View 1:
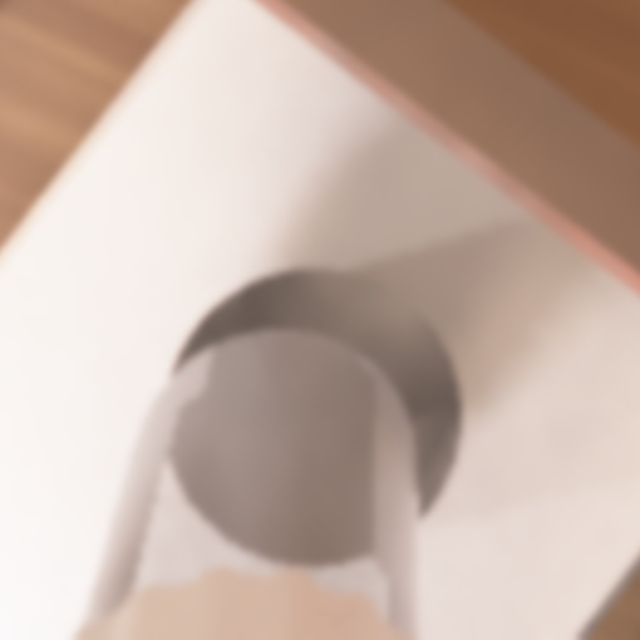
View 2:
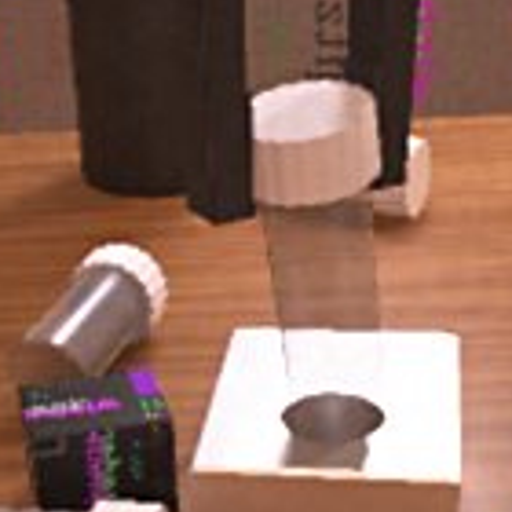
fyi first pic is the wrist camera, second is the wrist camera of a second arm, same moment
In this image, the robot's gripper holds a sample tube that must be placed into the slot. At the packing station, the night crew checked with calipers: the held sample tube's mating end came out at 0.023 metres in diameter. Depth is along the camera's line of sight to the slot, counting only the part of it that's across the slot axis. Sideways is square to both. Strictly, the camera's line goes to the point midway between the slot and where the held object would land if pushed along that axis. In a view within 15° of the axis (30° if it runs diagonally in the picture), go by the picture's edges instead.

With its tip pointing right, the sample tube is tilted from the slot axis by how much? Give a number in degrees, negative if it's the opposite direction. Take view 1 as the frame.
-8
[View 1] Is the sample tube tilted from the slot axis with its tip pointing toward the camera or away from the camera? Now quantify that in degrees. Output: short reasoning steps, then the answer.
Tip at (273, 469)
20 mm back along its center line: (259, 576)
If it were straight, that would be at (211, 590)
The difference has a component of 31.4 px toward the camera
At about 13.76 px/mm, that's 31.4 / 13.76 = 2.3 mm
Its rear end leans asin(2.3 / 20) = 7° that way, so its tip points away from the camera
Final answer: 7° away
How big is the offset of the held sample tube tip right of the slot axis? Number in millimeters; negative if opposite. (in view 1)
-1.0
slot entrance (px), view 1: (312, 417)
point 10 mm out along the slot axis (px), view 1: (287, 469)
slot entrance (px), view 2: (333, 416)
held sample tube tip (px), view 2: (337, 382)
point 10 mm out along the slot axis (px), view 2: (333, 377)
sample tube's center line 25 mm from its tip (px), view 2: (325, 287)
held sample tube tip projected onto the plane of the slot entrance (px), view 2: (336, 413)
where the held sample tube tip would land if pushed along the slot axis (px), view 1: (294, 427)
